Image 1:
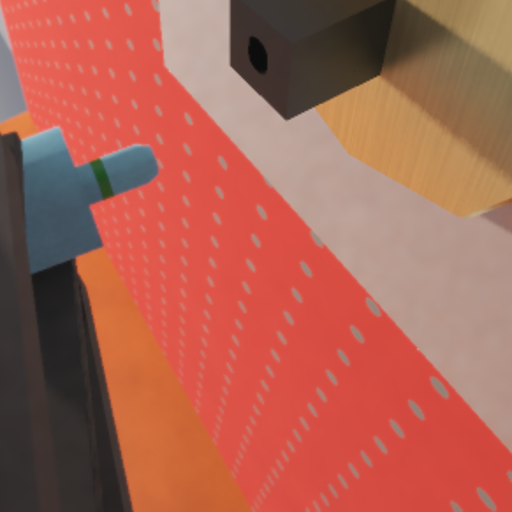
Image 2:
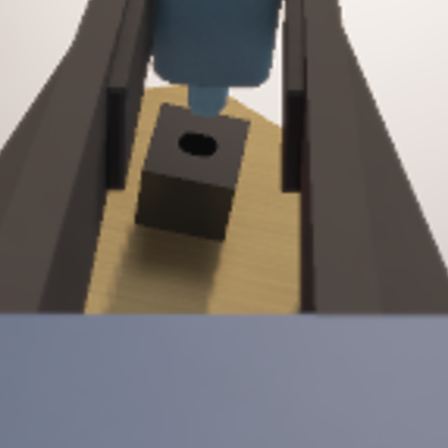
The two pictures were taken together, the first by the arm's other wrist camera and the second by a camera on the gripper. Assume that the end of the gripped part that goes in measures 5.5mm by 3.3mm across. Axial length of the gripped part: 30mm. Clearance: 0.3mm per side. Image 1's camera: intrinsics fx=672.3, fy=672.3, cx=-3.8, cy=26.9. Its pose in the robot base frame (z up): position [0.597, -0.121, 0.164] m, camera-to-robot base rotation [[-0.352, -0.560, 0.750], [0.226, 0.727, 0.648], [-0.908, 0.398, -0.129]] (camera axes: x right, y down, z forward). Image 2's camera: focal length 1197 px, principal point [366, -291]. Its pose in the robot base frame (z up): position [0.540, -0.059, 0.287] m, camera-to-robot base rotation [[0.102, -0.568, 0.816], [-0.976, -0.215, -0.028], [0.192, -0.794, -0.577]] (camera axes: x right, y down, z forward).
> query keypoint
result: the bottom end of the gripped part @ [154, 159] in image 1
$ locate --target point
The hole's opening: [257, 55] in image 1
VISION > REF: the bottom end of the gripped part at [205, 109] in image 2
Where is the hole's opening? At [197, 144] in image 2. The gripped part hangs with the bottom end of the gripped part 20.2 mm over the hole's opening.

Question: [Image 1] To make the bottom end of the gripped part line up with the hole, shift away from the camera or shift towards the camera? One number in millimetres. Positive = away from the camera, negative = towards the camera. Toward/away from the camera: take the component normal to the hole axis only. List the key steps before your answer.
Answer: Image 1: tip at [154, 159], hole at [257, 55]
Image 2: tip at [205, 109], hole at [197, 144]
Let g be the gap along the axis, d the offset away from image 1's camera, and s the offset downward in image 1
s ≈ 6.0 mm
In image 1 it looks 16.0 mm out along the axis: 0.9 g + 0.43 d - 0.02 s = 16.0
In image 2 it looks 0.2 mm across the axis (right is positive): -0.78 d - 0.62 s = 0.2
Solving: g = 20.3 mm, d = -5.0 mm
Answer: 5.0
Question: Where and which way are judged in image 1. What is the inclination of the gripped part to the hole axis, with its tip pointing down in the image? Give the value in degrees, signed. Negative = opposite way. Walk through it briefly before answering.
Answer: Tip at [154, 159]
10 mm back along its center line: [75, 188]
If it were straight, that would be at [79, 195]
The difference has a component of 7.2 px up in the image
At about 8.76 px/mm, that's 7.2 / 8.76 = 0.8 mm
Its rear end leans asin(0.8 / 10) = 5° that way, so its tip points down in the image
Answer: 5
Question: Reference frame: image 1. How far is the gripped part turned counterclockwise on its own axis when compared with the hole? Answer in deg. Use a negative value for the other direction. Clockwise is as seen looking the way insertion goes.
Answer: 8
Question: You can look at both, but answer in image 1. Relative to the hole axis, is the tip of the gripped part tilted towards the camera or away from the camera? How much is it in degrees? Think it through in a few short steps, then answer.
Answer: Tip at [154, 159]
10 mm back along its center line: [75, 188]
If it were straight, that would be at [79, 195]
The difference has a component of 1.5 px away from the camera
At about 1.18 px/mm, that's 1.5 / 1.18 = 1.3 mm
Its rear end leans asin(1.3 / 10) = 7° that way, so its tip points towards the camera
Answer: towards, 7°
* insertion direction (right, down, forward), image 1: [0.91, -0.40, 0.13]
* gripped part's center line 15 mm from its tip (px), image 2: [216, 28]
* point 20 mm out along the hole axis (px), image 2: [213, 64]
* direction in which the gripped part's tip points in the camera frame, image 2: [-0.15, 0.88, 0.46]
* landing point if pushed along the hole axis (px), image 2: [190, 190]
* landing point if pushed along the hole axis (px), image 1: [298, 89]
